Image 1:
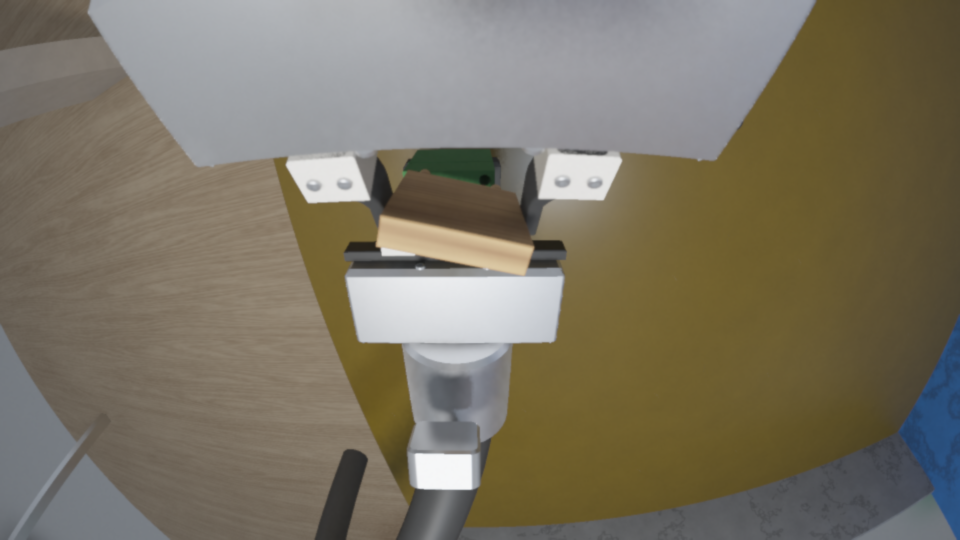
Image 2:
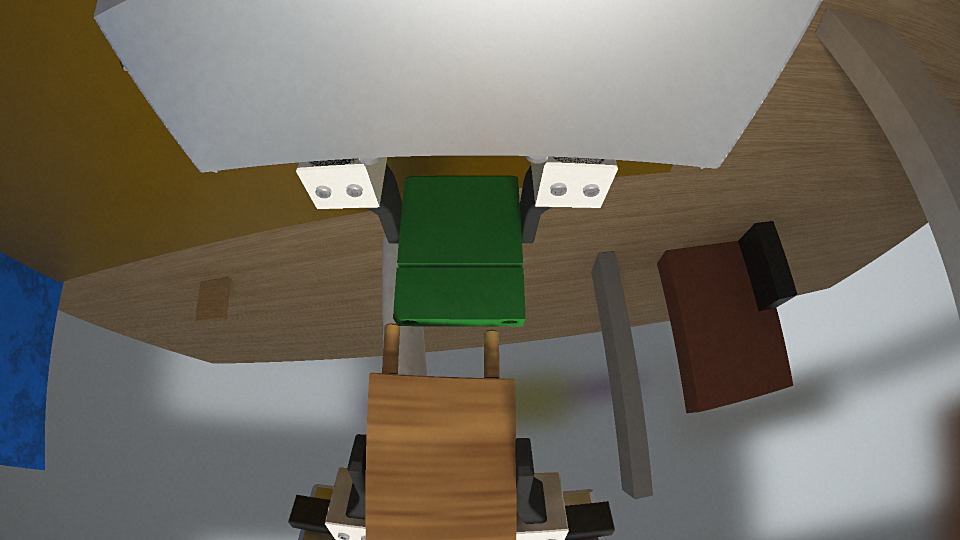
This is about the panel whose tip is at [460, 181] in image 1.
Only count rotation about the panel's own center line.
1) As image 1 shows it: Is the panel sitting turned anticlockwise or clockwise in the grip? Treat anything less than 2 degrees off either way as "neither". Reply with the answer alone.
clockwise

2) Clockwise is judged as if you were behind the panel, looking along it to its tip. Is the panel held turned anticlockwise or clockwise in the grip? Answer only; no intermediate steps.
clockwise

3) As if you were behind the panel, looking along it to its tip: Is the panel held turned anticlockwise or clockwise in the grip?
clockwise
